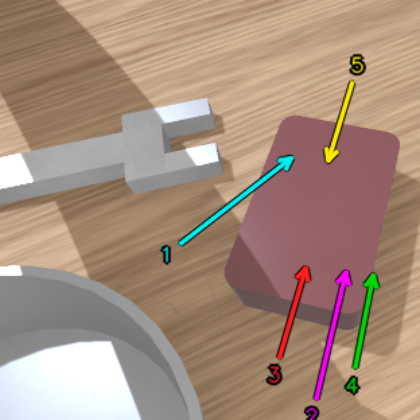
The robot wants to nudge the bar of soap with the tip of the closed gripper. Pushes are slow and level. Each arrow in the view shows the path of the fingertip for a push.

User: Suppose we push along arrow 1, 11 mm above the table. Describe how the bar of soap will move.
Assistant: It slides, and turns clockwise by about 15° (seen from above).

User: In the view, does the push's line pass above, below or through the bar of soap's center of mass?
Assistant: Above it

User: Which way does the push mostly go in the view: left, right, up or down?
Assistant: right

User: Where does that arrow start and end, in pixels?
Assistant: From [181, 243] to [291, 158]
